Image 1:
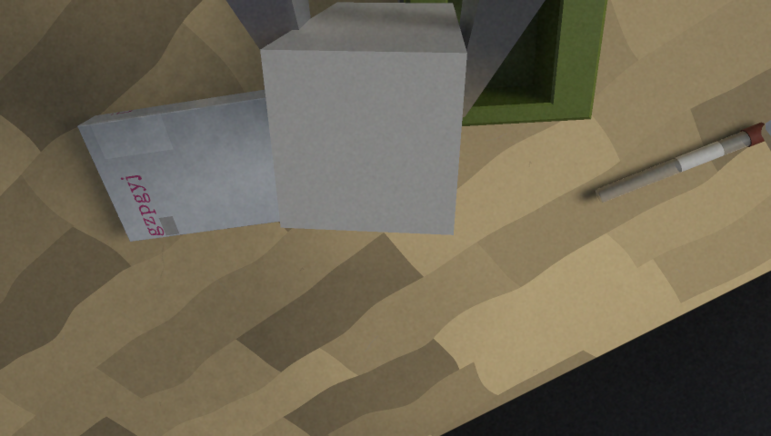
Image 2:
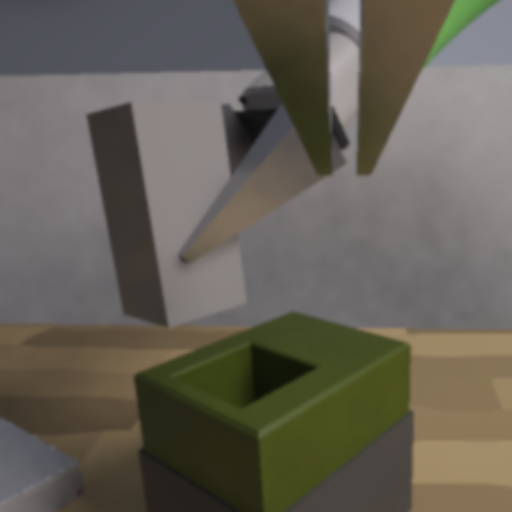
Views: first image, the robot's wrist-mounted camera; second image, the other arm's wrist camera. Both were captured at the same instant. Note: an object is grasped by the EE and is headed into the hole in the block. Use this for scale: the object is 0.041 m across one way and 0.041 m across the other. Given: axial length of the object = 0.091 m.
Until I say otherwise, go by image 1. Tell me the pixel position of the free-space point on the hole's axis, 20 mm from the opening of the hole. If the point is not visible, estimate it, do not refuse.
[512, 63]
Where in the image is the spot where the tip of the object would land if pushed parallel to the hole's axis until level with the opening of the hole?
[393, 53]
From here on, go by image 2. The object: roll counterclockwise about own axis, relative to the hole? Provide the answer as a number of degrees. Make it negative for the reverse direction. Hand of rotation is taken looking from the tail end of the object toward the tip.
-3
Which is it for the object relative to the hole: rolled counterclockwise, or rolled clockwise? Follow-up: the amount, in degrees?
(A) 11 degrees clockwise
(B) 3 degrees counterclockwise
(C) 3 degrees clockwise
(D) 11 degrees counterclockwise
C
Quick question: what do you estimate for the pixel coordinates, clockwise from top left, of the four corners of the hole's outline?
[172, 375], [250, 342], [318, 366], [241, 407]
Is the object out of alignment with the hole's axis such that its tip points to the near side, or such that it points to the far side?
Near side
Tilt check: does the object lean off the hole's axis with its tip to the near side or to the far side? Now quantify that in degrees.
4 degrees to the near side
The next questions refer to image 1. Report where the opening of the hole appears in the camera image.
[502, 53]
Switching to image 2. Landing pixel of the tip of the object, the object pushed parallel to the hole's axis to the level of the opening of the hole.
[189, 344]
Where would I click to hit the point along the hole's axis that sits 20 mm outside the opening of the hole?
[243, 327]
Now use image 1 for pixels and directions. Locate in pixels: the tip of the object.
[394, 62]
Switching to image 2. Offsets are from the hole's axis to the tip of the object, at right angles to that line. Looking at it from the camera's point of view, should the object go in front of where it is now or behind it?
front
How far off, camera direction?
37 mm too far from the camera.
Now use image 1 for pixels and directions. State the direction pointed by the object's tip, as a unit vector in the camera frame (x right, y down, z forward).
[0.09, -0.48, 0.87]
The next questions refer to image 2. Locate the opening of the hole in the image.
[246, 370]
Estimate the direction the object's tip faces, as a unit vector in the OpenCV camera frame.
[0.08, 0.97, 0.23]
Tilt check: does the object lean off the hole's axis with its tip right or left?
Right
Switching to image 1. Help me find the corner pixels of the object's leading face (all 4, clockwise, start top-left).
[337, 2], [452, 3], [446, 117], [341, 114]
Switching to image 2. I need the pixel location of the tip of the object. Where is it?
[185, 308]
